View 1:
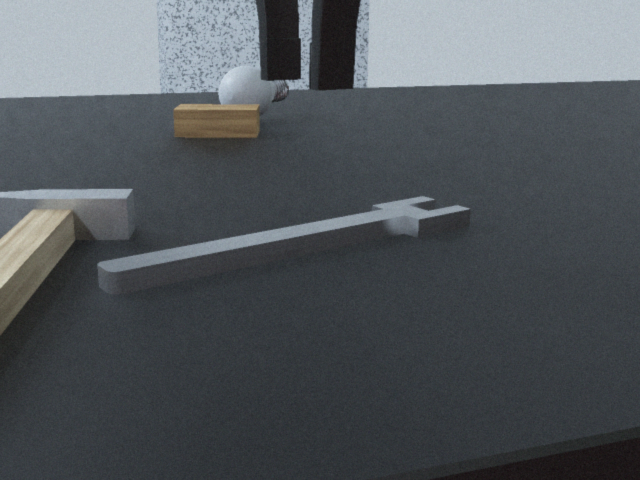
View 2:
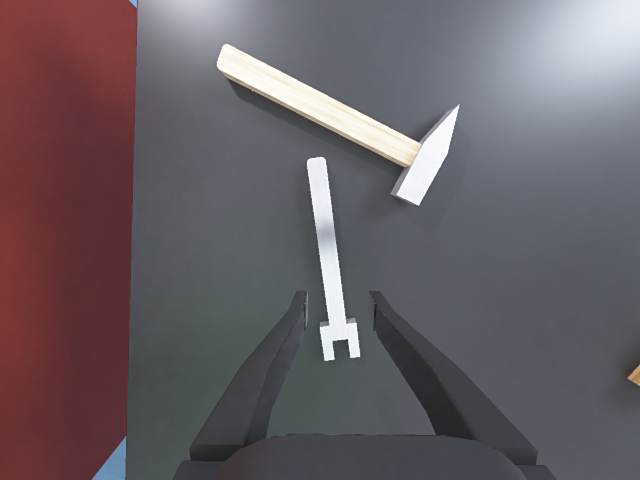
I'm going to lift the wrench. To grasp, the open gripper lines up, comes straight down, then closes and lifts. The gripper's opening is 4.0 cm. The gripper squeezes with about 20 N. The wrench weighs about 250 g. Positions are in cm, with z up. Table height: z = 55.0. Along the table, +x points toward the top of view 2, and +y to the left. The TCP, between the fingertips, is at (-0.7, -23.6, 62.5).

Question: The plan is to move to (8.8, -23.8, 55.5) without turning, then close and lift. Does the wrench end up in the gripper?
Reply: No

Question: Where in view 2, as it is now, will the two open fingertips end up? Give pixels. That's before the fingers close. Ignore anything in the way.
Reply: (314, 162) and (361, 162)
